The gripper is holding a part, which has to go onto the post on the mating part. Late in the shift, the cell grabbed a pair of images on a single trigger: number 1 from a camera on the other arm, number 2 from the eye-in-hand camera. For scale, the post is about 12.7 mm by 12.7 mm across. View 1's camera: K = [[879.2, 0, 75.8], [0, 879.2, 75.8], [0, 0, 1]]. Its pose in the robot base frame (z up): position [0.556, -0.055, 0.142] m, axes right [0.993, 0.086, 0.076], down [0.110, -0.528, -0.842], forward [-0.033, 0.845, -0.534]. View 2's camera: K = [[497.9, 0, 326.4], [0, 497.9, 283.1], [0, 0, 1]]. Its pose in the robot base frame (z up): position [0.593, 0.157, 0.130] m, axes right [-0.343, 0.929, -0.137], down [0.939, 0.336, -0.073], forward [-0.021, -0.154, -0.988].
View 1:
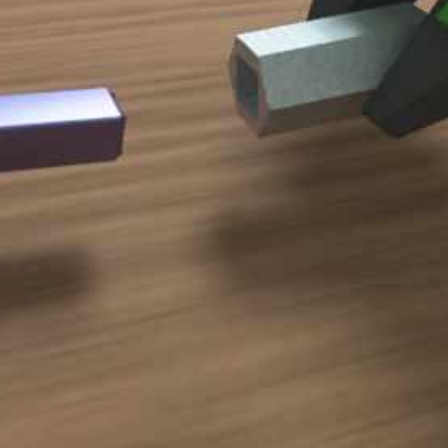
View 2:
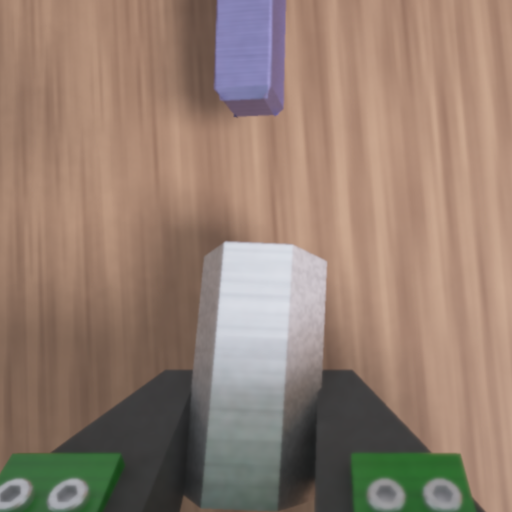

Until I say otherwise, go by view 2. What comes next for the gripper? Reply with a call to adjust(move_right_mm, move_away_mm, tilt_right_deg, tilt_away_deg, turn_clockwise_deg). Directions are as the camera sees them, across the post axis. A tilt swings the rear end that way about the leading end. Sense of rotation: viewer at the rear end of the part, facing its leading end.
adjust(-4.1, 4.9, 3, 8, -8)
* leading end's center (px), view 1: (246, 86)
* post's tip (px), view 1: (118, 123)
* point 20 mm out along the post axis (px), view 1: (199, 116)
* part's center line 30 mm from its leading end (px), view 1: (359, 63)
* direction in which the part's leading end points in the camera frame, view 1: [-0.97, 0.19, -0.16]
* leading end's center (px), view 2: (265, 257)
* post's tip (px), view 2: (249, 108)
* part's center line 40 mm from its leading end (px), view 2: (251, 459)
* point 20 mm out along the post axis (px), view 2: (247, 196)
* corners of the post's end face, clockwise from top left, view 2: (218, 98), (266, 96), (278, 116), (234, 118)
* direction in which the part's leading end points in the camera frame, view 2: [0.04, -0.98, 0.21]
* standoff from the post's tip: 33.9 mm
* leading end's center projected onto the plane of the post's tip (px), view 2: (269, 99)
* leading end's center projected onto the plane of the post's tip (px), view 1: (113, 97)
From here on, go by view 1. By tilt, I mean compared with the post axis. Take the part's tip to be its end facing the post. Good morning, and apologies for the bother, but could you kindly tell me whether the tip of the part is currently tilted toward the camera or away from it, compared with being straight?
Away
